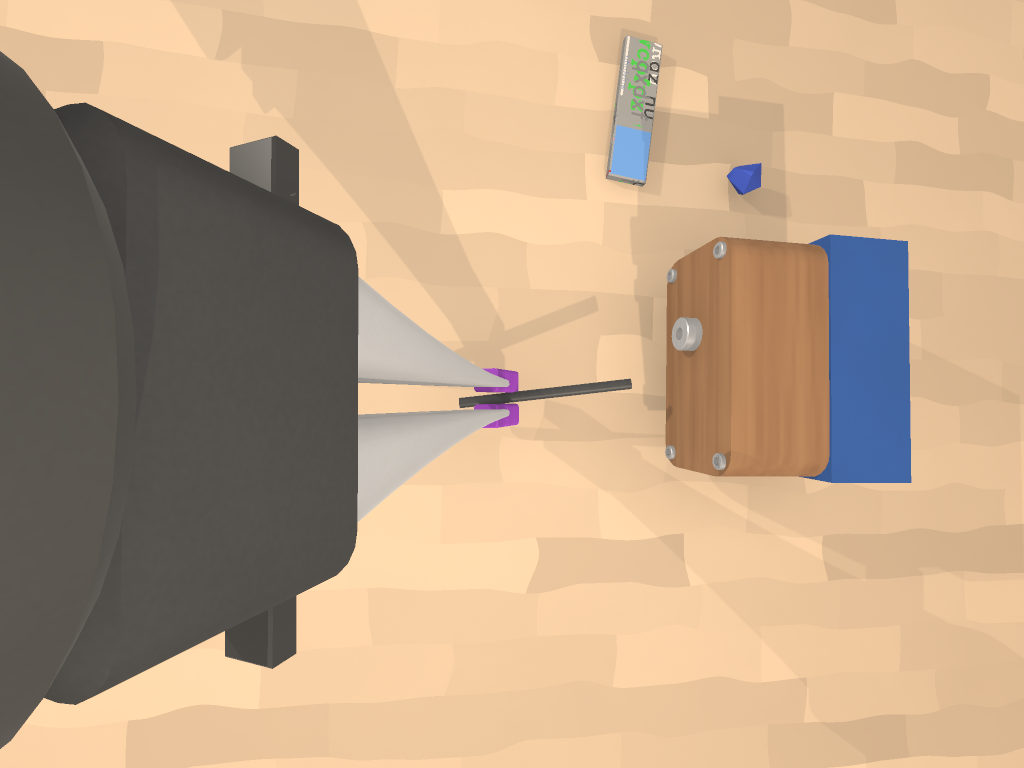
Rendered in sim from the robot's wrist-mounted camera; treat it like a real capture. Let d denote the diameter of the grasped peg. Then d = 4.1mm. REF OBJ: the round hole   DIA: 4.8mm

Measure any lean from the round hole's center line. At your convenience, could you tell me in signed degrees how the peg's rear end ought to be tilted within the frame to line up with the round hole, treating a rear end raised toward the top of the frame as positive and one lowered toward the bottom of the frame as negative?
+9.0°
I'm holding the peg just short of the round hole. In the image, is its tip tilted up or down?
Up
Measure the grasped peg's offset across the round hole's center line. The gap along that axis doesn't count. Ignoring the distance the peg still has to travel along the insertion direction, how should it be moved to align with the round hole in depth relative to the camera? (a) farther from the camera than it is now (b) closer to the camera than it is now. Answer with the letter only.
b
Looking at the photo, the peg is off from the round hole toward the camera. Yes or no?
No
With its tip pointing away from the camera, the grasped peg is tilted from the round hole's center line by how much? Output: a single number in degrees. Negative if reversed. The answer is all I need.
-11.1
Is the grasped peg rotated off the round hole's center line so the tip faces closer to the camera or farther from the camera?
closer
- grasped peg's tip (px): [630, 383]
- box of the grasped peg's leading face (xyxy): [629, 378, 631, 389]
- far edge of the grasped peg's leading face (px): [629, 383]
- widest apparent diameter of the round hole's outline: 13 px
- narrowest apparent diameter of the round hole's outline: 6 px
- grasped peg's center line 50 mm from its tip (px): [501, 398]
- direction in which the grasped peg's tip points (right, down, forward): [0.99, -0.11, -0.05]
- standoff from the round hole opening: 16 mm
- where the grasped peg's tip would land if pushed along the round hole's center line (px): [670, 385]
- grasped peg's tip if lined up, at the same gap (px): [638, 331]
